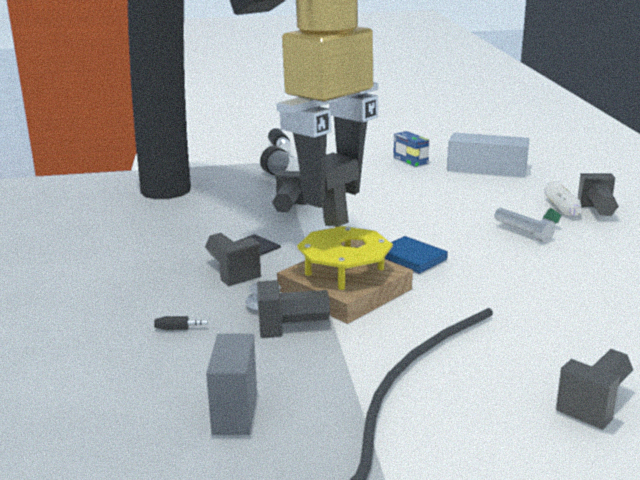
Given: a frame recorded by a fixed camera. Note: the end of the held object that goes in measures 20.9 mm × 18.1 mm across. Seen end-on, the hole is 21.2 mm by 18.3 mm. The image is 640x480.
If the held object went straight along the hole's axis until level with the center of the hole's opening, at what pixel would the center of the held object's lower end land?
(336, 235)
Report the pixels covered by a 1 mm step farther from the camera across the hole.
0.5
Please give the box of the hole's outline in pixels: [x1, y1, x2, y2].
[339, 236, 366, 247]
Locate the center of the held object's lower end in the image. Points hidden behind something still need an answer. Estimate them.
(336, 221)
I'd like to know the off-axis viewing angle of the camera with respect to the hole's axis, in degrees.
65.8
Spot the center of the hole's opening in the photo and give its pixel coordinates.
(352, 241)
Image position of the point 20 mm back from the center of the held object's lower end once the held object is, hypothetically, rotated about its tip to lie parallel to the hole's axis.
(336, 196)
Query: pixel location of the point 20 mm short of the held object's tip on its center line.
(333, 197)
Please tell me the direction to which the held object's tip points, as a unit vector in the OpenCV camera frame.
[0.11, 0.90, 0.42]
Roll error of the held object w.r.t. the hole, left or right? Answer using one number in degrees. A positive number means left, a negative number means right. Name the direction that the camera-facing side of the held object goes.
+8.8
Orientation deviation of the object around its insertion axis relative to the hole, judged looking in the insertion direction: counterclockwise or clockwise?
clockwise
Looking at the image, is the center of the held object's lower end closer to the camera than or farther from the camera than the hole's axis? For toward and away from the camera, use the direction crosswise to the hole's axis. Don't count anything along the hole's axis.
farther
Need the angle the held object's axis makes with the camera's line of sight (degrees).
66.4
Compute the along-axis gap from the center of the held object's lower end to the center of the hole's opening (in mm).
11.3
